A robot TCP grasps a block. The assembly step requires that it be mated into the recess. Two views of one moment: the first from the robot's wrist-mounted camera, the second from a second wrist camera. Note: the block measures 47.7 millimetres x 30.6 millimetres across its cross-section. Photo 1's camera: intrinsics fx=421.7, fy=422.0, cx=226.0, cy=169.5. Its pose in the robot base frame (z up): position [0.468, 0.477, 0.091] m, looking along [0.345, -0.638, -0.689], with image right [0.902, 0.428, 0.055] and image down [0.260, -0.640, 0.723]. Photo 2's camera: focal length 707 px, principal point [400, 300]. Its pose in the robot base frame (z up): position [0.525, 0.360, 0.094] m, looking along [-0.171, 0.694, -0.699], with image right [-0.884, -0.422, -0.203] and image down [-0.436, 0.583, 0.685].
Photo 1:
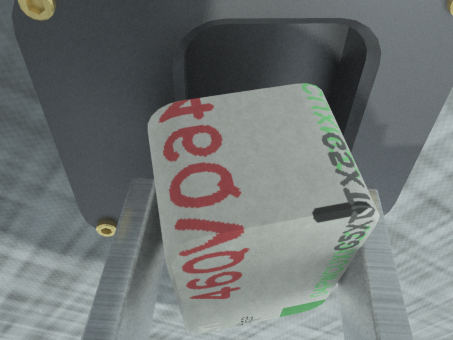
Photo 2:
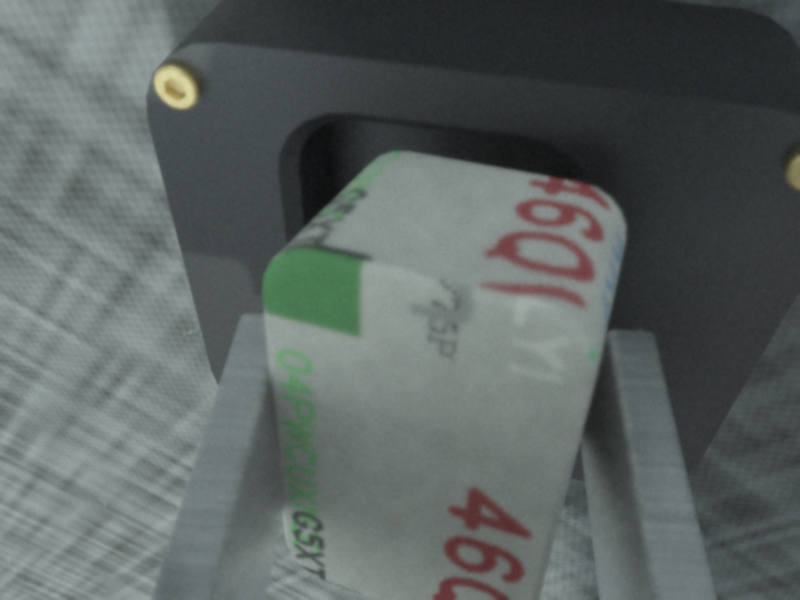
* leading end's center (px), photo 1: [234, 172]
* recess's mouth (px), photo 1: [267, 140]
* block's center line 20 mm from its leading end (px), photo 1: [258, 262]
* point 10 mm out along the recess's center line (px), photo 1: [274, 174]
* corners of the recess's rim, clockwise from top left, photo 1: [181, 30], [380, 28], [324, 212], [192, 216]
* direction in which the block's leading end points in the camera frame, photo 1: [-0.21, -0.81, 0.54]
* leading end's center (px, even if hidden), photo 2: [472, 337]
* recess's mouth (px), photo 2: [423, 301]
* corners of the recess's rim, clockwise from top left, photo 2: [288, 120], [588, 160], [521, 431], [315, 394]
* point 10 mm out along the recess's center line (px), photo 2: [409, 354]
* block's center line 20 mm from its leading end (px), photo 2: [422, 444]
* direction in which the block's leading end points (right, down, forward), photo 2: [0.35, -0.53, 0.78]
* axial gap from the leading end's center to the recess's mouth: 7.0 mm
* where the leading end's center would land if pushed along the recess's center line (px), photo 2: [479, 299]
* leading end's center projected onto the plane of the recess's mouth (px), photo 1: [232, 148]

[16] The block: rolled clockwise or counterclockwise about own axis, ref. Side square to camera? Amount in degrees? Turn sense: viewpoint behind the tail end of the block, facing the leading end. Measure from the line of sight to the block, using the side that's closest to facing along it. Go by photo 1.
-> clockwise, 9°

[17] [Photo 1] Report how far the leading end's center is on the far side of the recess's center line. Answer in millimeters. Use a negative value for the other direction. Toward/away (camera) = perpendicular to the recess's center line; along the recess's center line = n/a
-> +0.8

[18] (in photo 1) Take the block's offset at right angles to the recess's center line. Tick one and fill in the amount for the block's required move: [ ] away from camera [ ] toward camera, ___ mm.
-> Toward camera, 0.8 mm

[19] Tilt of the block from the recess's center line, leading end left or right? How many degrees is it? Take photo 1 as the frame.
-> left, 7°

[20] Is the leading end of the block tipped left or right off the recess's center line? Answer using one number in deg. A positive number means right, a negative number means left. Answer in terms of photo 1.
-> -7

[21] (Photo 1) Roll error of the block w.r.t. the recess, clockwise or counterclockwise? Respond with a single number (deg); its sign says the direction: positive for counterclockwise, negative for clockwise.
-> +2

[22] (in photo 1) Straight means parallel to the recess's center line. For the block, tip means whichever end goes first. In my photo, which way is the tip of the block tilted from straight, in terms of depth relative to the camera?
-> Toward the camera
